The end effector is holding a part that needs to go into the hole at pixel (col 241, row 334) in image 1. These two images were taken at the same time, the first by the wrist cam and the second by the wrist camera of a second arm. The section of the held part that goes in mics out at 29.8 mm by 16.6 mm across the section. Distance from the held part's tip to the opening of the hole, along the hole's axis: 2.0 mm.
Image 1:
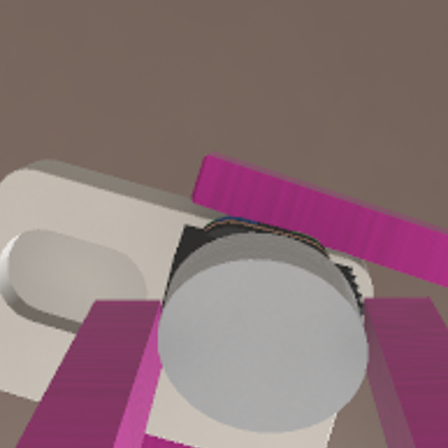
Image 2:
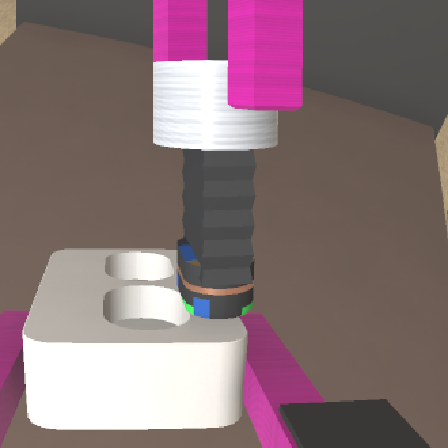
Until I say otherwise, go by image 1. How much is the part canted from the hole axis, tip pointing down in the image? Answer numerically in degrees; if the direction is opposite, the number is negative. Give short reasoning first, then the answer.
Tip at [262, 261]
50 mm back along its center line: [262, 334]
If it were straight, that would be at [254, 319]
The difference has a component of 14.7 px down in the image
At about 5.91 px/mm, that's 14.7 / 5.91 = 2.5 mm
Its back end leans asin(2.5 / 50) = 3° that way, so its tip points up in the image
So: -3

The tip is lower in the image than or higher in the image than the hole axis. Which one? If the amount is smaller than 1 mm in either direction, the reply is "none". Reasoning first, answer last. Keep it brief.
Tip at [262, 261], hole at [241, 334]
Gap along the axis ≈ 2.0 mm
Pushed straight in, it lands at [262, 259]
Its miss has a component of 74.6 px up in the image
Scale that way ≈ 4.57 px/mm
Offset = 74.6 / 4.57 = 16.3 mm
So: Higher

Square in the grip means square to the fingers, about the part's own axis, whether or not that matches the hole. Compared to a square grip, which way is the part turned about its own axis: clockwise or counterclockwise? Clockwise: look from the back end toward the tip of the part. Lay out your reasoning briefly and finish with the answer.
Across its tip, its midline runs from [198, 244] to [325, 277]
Square in the fingers, that would run from [196, 261] to [328, 260]
So it's rolled about 15° clockwise
So: Clockwise
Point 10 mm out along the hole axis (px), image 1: [239, 346]
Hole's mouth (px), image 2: [145, 305]
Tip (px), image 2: [213, 297]
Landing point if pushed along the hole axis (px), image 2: [212, 305]
